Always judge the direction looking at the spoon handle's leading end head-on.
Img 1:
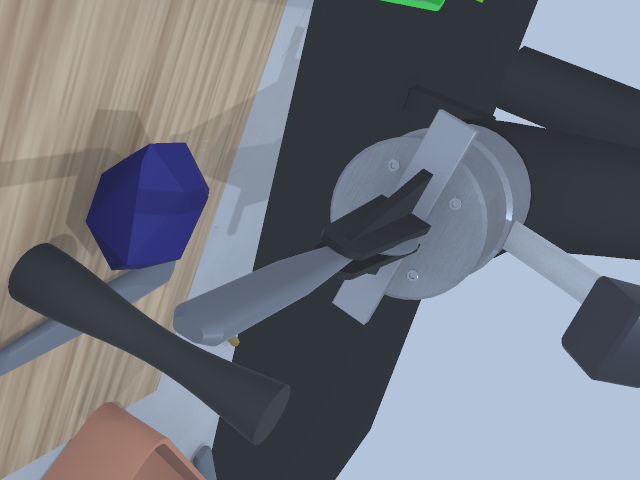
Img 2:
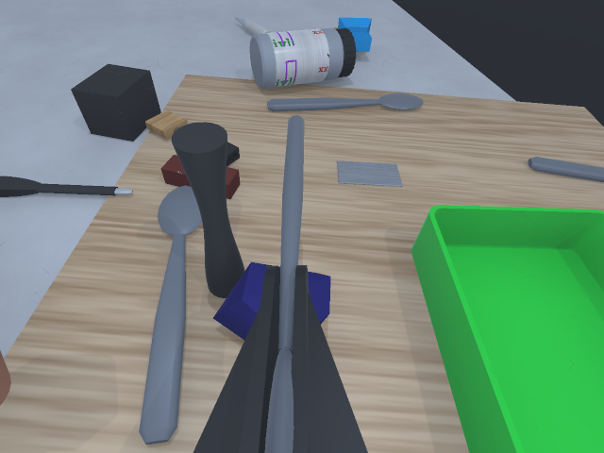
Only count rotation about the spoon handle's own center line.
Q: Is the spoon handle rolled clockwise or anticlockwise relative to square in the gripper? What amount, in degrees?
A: 7 deg anticlockwise

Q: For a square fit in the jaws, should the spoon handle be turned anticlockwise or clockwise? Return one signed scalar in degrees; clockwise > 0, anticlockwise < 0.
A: 7
